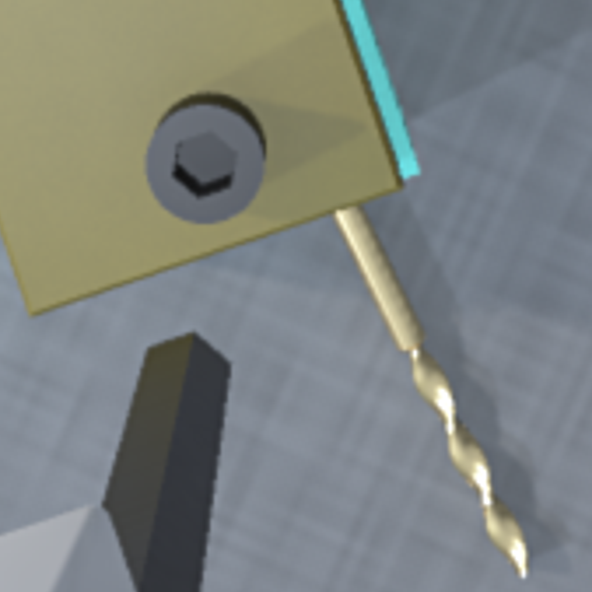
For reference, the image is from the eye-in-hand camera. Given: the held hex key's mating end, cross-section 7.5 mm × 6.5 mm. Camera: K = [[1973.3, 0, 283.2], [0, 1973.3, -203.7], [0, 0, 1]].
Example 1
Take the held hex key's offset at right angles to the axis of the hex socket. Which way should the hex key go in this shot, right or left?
It should go left.
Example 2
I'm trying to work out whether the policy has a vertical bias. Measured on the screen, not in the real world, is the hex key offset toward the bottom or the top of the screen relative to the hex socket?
Top
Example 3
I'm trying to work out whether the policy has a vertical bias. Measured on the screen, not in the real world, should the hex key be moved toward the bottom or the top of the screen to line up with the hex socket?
Bottom
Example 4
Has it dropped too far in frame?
No
